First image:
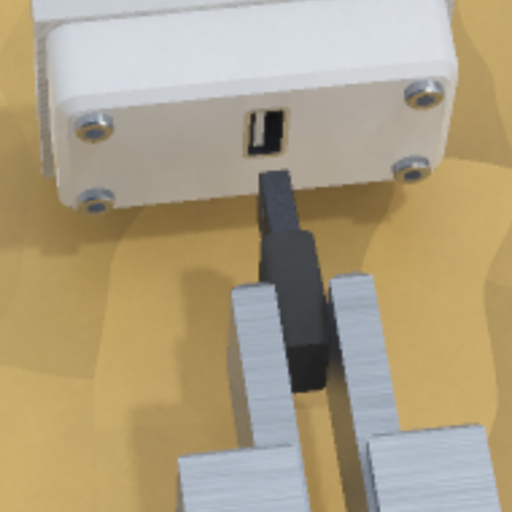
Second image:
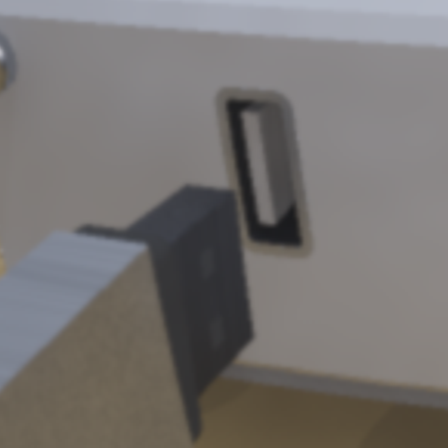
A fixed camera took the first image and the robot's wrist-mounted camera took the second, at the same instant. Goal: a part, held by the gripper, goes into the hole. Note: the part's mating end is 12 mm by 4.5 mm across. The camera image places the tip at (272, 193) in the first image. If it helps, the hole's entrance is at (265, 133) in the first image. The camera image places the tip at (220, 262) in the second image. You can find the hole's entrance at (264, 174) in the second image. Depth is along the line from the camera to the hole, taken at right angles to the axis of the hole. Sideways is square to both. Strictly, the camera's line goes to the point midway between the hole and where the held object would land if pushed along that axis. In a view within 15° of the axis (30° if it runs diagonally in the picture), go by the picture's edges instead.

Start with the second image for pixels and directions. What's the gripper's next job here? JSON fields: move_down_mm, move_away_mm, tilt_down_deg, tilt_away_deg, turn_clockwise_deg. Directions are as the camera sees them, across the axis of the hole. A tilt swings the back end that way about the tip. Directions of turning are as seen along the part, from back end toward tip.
{"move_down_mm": -2.1, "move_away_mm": -2.1, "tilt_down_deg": 4, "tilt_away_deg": 5, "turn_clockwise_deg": 0}

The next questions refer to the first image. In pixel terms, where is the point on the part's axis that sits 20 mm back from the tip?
(293, 304)

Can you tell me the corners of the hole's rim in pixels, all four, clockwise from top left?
(250, 112), (284, 109), (280, 152), (247, 156)

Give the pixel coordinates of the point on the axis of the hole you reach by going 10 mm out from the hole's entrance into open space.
(275, 190)

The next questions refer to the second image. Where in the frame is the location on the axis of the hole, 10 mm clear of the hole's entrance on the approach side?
(207, 234)

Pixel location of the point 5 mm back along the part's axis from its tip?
(189, 289)

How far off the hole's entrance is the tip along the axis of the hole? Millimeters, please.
9 mm

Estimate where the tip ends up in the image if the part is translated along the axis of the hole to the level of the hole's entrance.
(268, 208)

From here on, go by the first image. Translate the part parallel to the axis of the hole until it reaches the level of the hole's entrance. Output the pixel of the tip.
(264, 143)

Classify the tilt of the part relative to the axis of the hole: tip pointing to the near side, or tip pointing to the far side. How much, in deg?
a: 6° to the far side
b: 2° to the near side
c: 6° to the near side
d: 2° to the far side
a

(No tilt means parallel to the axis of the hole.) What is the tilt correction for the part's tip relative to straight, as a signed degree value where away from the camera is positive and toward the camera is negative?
-6°

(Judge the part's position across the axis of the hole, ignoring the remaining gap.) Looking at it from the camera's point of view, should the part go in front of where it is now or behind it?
front
